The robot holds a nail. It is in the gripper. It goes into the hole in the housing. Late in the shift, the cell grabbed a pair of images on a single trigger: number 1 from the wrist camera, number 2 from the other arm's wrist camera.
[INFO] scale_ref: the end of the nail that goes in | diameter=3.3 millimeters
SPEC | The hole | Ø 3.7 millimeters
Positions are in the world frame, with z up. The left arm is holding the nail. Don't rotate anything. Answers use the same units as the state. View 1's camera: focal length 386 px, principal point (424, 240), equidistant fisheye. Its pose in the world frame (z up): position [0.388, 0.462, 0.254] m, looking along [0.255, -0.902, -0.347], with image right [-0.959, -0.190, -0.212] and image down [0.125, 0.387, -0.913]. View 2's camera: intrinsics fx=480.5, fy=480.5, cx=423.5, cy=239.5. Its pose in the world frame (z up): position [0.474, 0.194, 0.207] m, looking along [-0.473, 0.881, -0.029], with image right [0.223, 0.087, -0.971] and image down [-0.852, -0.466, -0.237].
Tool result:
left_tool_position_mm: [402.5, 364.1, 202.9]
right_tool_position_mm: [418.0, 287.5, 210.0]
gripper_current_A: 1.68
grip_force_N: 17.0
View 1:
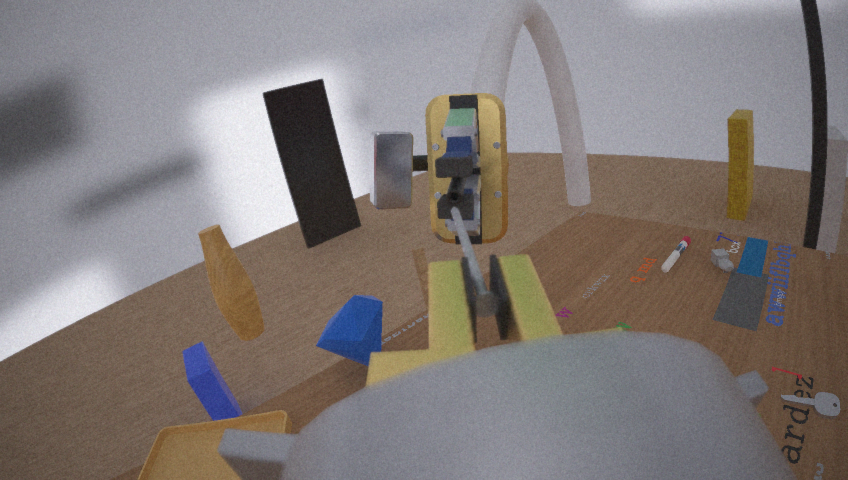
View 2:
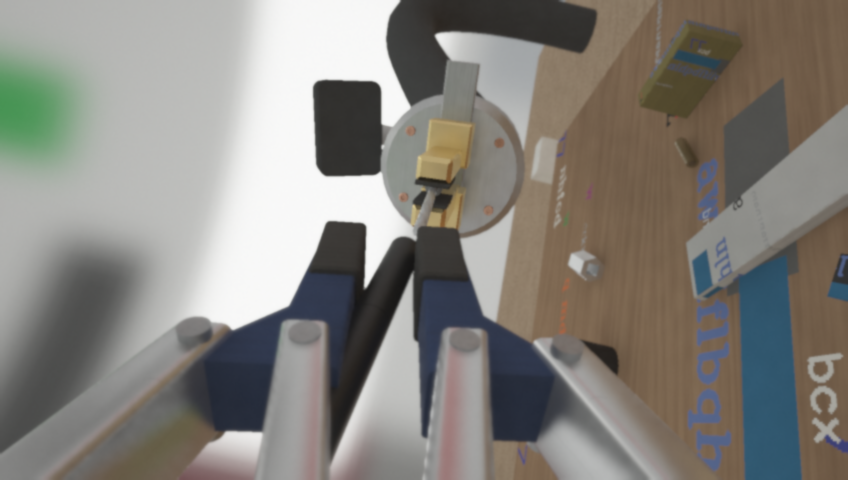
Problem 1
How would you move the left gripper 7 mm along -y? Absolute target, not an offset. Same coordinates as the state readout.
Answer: [402.5, 357.1, 202.9]
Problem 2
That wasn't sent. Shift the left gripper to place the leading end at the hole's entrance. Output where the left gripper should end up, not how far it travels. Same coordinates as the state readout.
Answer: [403.0, 355.3, 205.0]
